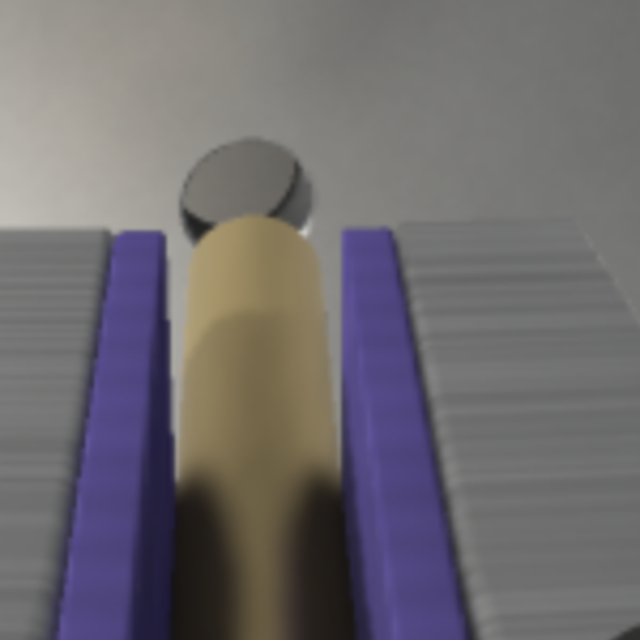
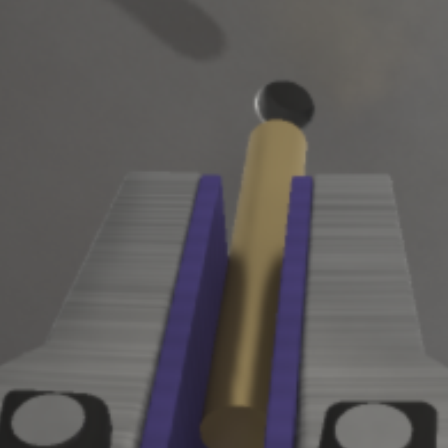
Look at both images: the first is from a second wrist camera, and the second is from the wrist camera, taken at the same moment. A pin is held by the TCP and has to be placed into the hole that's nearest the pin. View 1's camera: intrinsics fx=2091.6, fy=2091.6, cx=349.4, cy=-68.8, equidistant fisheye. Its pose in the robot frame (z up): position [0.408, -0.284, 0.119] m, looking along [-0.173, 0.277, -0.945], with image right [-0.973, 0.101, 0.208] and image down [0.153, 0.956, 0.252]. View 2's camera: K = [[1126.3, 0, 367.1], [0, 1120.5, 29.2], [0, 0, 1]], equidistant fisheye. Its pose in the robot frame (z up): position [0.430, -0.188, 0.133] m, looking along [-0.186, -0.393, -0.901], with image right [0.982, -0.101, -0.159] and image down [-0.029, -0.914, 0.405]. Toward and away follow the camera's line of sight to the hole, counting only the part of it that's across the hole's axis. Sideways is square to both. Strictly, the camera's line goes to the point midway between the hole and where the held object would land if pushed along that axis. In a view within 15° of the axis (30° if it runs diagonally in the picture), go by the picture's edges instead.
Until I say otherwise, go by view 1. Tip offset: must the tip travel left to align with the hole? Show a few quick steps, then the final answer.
Tip at x=254, y=277, hole at x=248, y=204
Gap along the axis ≈ 8.5 mm
Pushed straight in, it lands at x=225, y=207
Its miss has a component of 22.7 px left
Scale that way ≈ 20.38 px/mm
Offset = 22.7 / 20.38 = 1.1 mm
=> No
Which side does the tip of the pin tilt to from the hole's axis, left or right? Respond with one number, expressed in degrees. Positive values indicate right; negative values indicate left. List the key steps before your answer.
Tip at x=254, y=277
20 mm back along its center line: x=258, y=491
If it were straight, that would be at x=345, y=496
The difference has a component of 77.2 px left
At about 27.31 px/mm, that's 77.2 / 27.31 = 2.8 mm
Its rear end leans asin(2.8 / 20) = 8° that way, so its tip points right
=> 8
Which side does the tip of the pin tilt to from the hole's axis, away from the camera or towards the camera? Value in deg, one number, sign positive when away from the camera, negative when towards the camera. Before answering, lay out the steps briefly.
Tip at x=254, y=277
20 mm back along its center line: x=258, y=491
If it were straight, that would be at x=345, y=496
The difference has a component of 34.6 px towards the camera
At about 23.04 px/mm, that's 34.6 / 23.04 = 1.5 mm
Its rear end leans asin(1.5 / 20) = 4° that way, so its tip points away from the camera
=> 4
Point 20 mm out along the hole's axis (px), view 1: x=330, y=388
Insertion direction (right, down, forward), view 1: [-0.21, -0.25, 0.95]
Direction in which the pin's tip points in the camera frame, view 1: [-0.05, -0.24, 0.97]
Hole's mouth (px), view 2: x=284, y=107
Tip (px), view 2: x=277, y=144
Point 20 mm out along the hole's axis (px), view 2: x=238, y=202
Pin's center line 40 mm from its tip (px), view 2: x=242, y=416
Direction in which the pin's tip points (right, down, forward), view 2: [0.00, -0.43, 0.90]
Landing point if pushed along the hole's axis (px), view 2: x=294, y=107
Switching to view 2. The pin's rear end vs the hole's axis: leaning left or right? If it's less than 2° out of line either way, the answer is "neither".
Right
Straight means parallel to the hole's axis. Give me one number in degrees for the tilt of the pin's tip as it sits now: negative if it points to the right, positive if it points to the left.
+9°
